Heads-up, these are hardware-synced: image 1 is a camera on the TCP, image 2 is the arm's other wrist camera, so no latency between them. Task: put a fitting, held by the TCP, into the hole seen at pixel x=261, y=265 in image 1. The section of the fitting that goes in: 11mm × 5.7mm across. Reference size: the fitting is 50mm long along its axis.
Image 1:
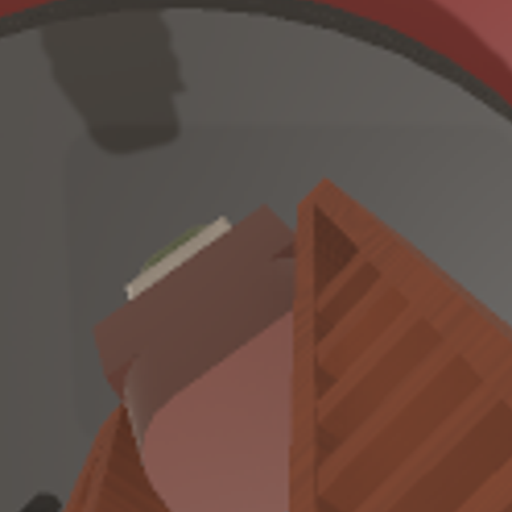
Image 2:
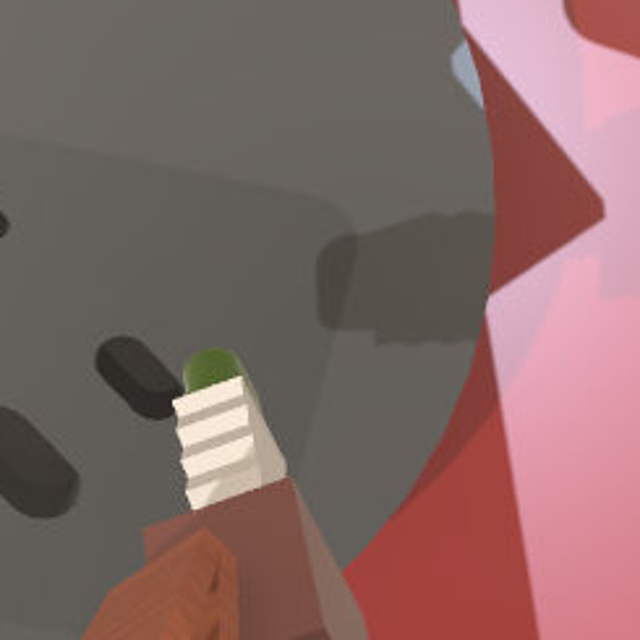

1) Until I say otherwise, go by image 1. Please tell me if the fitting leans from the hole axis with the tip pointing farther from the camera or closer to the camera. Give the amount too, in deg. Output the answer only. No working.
Farther, 13°

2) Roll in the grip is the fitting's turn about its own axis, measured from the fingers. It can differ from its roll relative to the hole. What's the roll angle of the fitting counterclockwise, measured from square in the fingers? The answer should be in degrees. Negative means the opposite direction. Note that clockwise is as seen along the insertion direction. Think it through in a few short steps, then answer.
Across its tip, its midline runs from [147, 287] to [219, 235]
Square in the fingers, that would run from [156, 296] to [209, 225]
So it's rolled about 19° clockwise
Answer: -19

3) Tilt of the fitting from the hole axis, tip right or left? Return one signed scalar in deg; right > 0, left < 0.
-11

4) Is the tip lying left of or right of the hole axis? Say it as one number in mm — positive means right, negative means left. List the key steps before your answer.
Tip at [183, 261], hole at [261, 265]
Gap along the axis ≈ 12.9 mm
Pushed straight in, it lands at [189, 214]
Its miss has a component of 75.5 px left
Scale that way ≈ 7.83 px/mm
Offset = 75.5 / 7.83 = 9.6 mm
Answer: -9.6

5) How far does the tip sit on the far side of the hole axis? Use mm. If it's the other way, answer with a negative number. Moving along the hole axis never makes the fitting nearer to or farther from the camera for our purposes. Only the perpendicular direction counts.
-6.5

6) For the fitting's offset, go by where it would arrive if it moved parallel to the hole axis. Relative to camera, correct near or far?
Far

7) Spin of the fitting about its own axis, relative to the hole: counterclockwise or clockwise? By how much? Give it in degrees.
Clockwise, 18°
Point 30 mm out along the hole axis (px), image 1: [261, 396]
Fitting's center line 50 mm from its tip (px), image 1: [275, 421]
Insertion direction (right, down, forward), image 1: [0.01, -0.32, 0.95]
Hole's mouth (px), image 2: [139, 378]
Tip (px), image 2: [221, 384]
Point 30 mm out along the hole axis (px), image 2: [117, 562]
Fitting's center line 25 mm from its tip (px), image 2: [262, 601]
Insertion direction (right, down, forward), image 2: [0.00, -0.34, 0.94]
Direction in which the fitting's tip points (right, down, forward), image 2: [-0.16, -0.55, 0.82]
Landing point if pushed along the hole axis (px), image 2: [223, 316]

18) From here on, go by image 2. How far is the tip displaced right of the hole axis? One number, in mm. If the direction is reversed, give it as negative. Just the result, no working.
8.3
